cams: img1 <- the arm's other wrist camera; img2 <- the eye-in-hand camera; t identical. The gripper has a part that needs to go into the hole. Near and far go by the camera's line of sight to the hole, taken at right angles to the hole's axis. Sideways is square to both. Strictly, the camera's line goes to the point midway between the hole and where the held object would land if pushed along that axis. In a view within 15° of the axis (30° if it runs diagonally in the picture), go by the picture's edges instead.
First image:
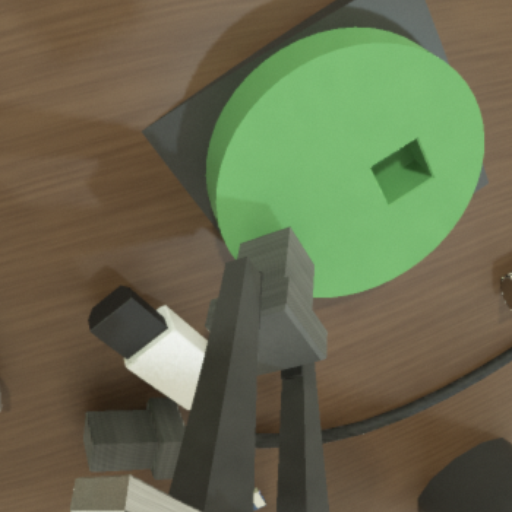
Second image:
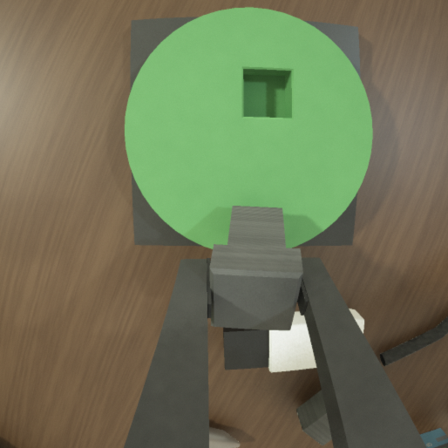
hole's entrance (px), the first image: (403,173)
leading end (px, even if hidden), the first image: (277,253)
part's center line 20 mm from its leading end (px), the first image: (271,304)
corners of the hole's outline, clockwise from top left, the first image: (370,168), (417,139), (433,177), (389,205)
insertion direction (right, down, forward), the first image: [-0.30, -0.50, 0.81]
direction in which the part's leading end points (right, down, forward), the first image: [0.07, -0.58, 0.81]
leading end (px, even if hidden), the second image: (256,226)
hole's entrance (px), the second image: (268,93)
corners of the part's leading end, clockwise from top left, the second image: (233,206), (280,208), (276,245), (233,242)
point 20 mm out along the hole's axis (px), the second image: (278,84)
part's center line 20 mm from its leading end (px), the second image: (254,267)
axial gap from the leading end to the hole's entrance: 5.2 mm
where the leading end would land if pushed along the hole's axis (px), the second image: (254,222)
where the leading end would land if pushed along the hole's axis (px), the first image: (272,242)

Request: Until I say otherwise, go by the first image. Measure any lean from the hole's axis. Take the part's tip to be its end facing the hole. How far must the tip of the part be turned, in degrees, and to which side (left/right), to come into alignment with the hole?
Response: 21 degrees, left

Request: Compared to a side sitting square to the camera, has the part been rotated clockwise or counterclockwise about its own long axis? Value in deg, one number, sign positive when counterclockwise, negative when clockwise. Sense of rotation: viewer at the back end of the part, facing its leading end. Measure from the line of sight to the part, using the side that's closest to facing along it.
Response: 33

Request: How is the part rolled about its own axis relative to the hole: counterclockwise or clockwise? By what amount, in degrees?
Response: 0°

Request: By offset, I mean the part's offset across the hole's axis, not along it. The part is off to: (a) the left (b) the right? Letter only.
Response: a

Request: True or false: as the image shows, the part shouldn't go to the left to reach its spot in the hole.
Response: True
